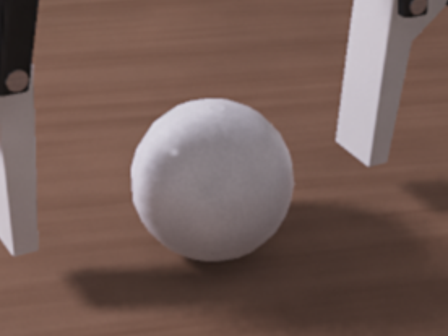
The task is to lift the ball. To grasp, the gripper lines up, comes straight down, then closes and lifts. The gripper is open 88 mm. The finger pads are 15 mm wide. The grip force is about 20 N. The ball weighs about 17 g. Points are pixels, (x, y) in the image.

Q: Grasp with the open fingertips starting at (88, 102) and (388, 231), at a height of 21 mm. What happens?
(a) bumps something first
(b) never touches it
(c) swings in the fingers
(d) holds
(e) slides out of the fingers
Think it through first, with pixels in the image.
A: Way in: clear.
The fingers overlap it by 16 mm from their tips.
Width at the pads: 37 mm
Once gripped, the pads press on it about 10° from head-on.
Weight: about 17 g
Center of mass: (212, 180), 5 mm horizontally from the middle of where it's gripped
The pads can hold that.
Answer: d
